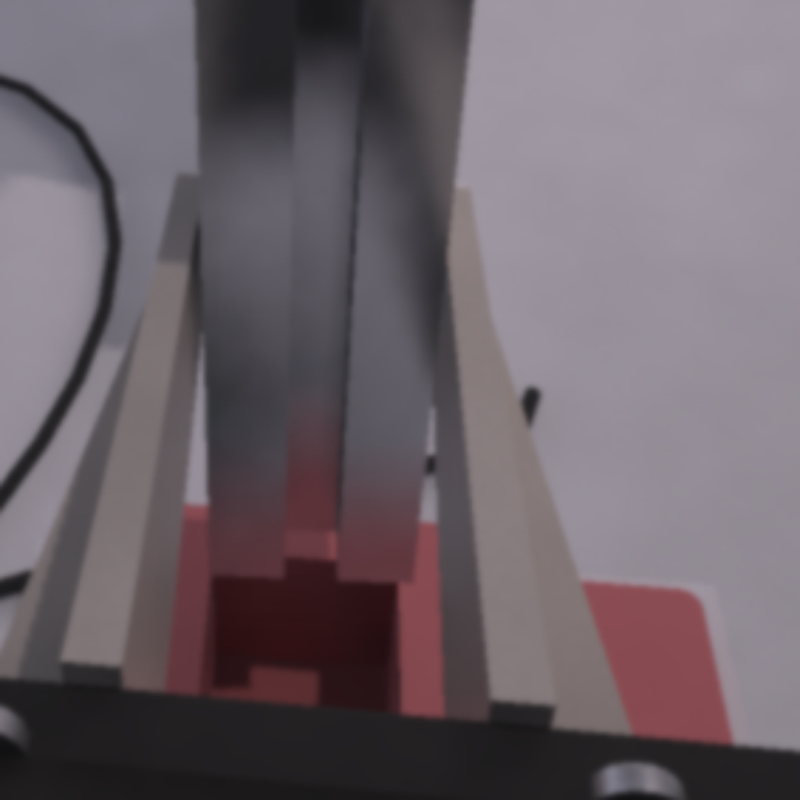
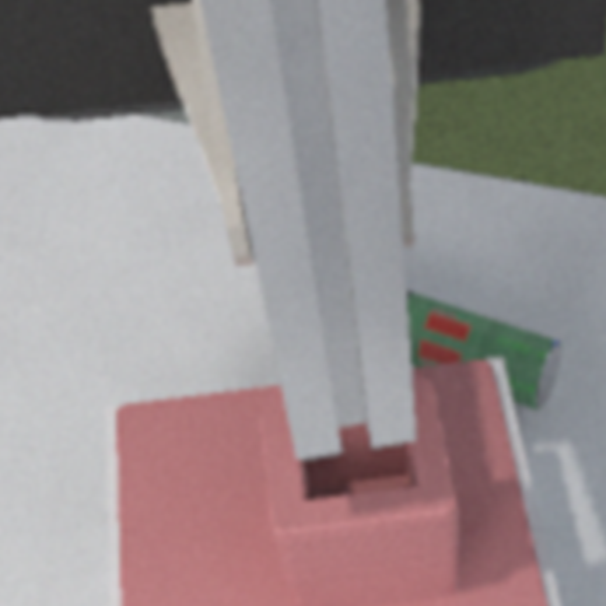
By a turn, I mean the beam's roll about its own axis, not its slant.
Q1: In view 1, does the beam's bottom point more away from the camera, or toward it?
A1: away
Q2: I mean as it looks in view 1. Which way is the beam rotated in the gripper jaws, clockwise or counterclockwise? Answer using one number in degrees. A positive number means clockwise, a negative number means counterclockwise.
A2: -2.6
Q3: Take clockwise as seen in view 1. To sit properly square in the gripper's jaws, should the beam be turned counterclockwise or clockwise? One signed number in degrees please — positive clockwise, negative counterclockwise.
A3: 2.6
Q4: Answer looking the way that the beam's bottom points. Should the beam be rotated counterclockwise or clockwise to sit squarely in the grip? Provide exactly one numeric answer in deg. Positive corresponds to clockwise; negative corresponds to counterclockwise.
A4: 2.6
